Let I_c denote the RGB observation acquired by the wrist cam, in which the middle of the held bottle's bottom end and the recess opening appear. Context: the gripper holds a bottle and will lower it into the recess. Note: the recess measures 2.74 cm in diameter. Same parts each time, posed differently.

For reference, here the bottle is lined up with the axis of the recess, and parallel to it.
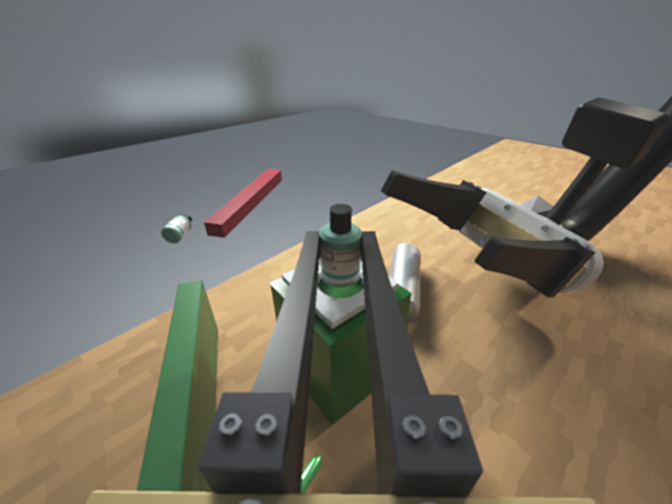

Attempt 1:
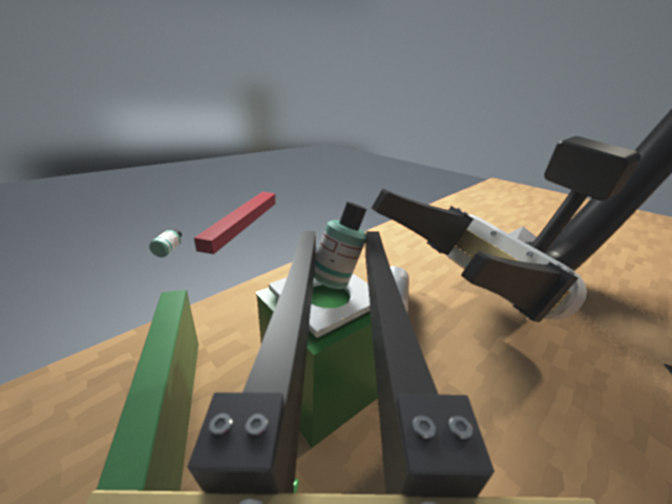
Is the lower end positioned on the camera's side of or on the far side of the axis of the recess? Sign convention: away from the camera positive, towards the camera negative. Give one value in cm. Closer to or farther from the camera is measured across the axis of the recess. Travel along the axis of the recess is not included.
-0.3
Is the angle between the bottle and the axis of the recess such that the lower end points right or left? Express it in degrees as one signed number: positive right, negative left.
-17
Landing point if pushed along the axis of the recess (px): (327, 294)
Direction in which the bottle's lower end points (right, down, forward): [-0.34, 0.90, 0.26]

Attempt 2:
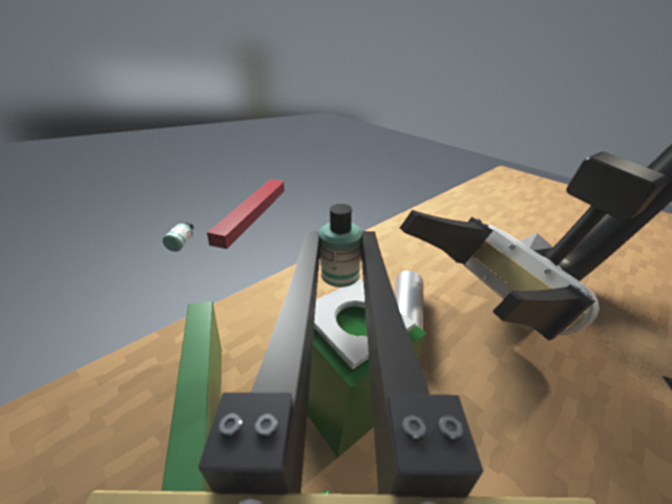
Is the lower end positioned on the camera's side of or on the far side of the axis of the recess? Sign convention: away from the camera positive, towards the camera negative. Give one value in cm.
0.8
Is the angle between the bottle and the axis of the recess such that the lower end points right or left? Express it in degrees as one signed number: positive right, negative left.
5
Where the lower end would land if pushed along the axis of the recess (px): (337, 304)
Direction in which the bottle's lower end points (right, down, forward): [0.01, 0.82, 0.57]

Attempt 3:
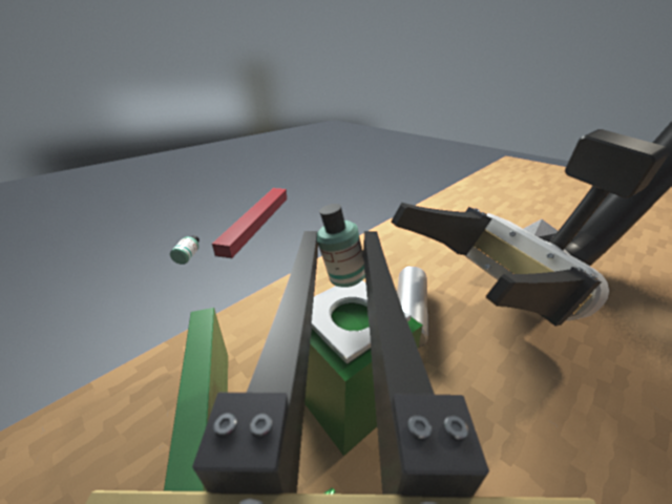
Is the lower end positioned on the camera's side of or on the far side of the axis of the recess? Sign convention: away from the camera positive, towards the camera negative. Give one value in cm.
0.6
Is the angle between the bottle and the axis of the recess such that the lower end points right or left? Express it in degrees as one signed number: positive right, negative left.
13
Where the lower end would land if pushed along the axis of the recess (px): (348, 305)
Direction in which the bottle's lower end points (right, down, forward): [0.24, 0.82, 0.52]

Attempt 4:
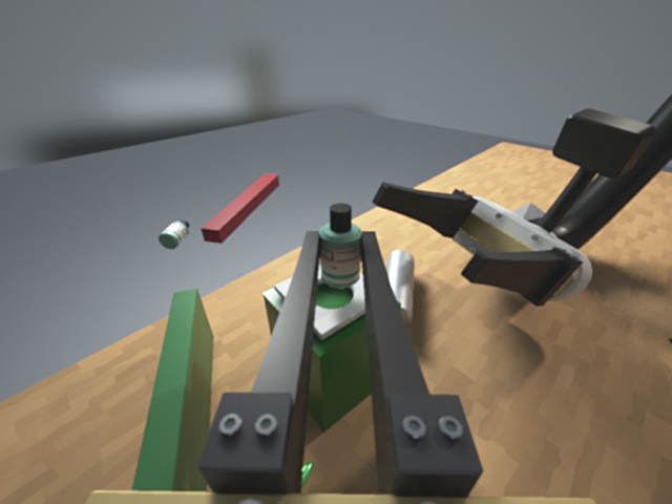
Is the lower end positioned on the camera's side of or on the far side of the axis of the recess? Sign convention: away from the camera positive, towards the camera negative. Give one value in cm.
0.0
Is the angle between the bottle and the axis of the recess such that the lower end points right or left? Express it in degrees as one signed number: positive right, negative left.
0
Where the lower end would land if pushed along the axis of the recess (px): (340, 291)
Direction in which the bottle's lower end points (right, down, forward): [0.01, 0.84, 0.54]

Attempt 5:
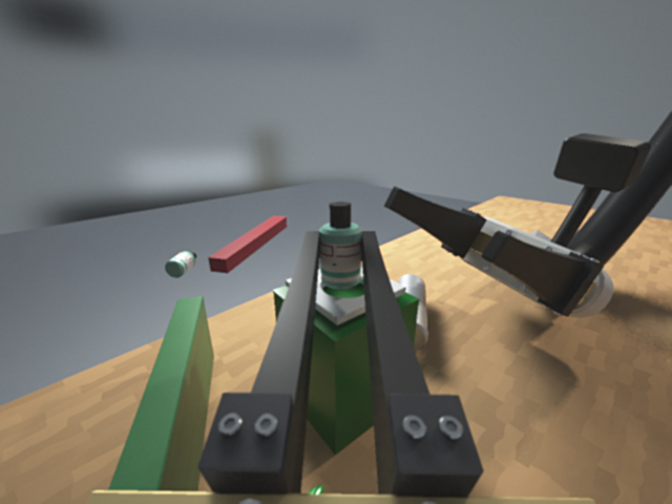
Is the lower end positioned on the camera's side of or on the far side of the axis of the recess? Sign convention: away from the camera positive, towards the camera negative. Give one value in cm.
-0.2
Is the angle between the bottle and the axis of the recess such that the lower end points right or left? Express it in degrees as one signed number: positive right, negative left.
1
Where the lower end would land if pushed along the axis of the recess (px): (340, 286)
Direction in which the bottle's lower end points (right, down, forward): [0.01, 0.94, 0.34]

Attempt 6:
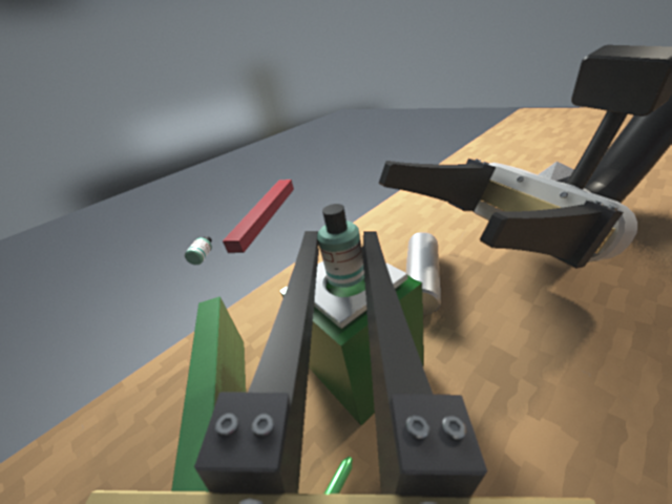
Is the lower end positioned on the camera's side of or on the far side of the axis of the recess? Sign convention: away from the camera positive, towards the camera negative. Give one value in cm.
0.1
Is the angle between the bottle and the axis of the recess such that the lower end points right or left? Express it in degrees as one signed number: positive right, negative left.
0
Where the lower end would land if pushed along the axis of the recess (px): (347, 278)
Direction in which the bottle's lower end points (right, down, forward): [0.17, 0.82, 0.55]

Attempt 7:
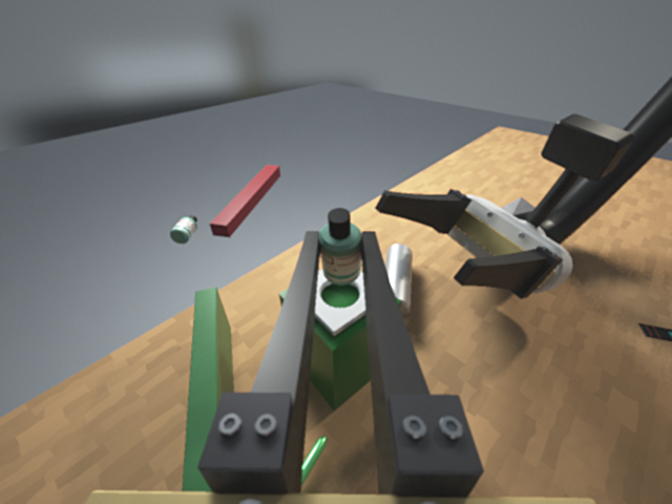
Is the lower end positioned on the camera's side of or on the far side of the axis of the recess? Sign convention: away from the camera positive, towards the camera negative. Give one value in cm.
-1.1
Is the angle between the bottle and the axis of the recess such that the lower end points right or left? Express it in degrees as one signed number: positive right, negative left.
2
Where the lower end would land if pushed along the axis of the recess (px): (341, 304)
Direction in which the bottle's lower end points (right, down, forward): [0.05, 0.67, 0.74]
